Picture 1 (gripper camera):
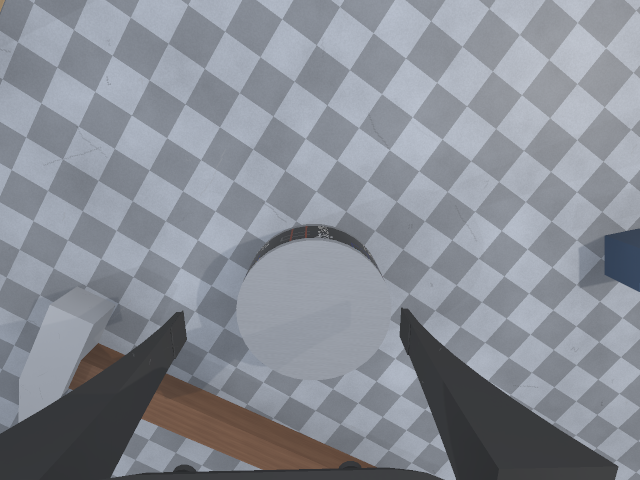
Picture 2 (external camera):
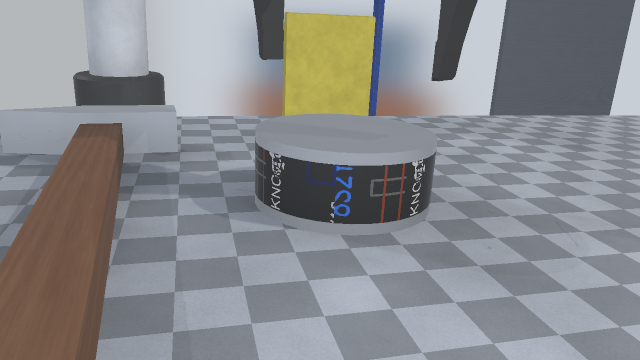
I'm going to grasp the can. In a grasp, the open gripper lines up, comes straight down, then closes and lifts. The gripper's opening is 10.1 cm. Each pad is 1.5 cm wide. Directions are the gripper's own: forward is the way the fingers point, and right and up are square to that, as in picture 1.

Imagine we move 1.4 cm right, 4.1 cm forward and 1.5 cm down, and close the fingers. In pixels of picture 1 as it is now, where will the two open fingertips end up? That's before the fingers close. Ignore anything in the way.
(234, 311) and (406, 309)

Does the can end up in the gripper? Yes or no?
Yes

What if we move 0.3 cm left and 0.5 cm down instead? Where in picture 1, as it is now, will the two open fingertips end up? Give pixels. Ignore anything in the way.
(180, 334) and (393, 331)

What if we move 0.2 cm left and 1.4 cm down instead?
(185, 352) and (395, 348)
